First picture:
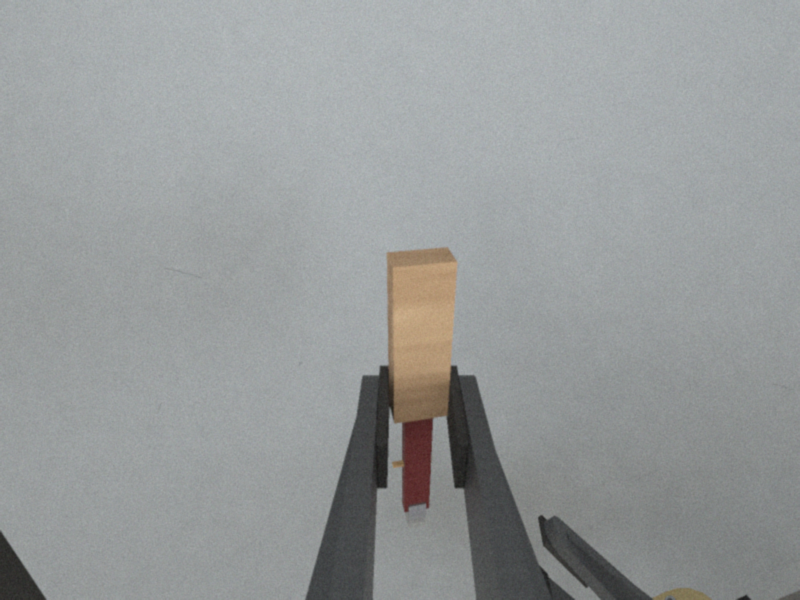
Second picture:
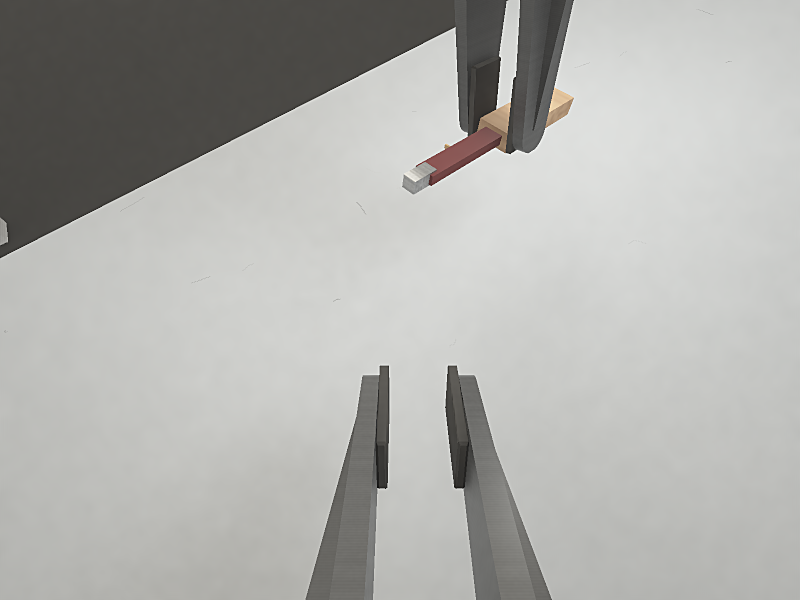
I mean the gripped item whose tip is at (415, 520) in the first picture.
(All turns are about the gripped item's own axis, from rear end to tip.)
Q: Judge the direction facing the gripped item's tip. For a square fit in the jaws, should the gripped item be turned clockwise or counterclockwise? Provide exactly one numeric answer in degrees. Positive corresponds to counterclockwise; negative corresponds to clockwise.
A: 11

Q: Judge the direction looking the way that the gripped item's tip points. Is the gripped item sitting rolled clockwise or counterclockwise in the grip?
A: counterclockwise

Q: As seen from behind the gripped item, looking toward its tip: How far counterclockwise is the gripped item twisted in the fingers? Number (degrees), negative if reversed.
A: 11

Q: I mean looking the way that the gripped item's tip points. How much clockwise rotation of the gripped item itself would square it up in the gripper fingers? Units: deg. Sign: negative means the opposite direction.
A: 11
